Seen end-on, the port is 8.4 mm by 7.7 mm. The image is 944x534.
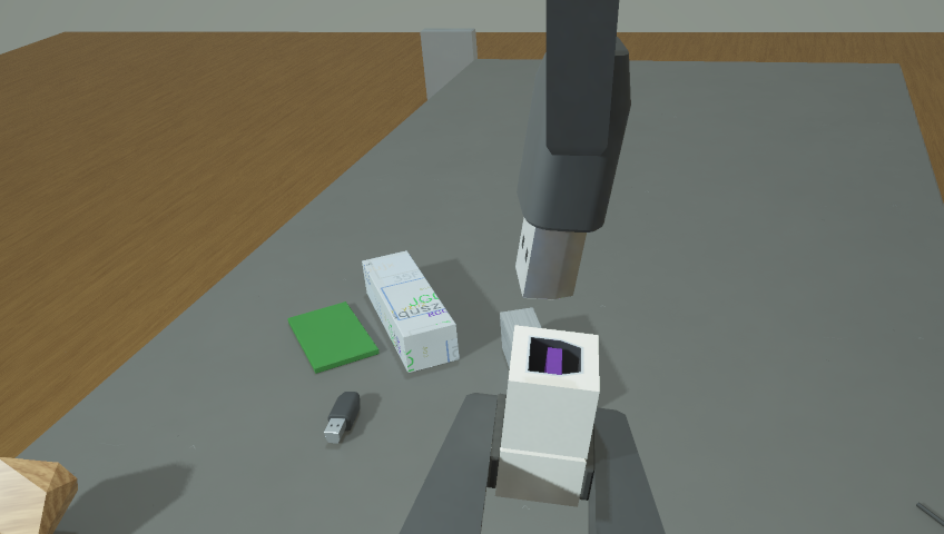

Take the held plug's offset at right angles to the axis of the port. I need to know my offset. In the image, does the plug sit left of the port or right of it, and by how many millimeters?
Left of it, 3.0 mm

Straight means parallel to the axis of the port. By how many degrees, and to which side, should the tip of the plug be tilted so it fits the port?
3° to the right

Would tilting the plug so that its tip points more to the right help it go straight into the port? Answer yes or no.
yes

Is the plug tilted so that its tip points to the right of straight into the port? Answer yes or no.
no

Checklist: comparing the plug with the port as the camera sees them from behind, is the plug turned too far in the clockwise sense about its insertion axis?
No
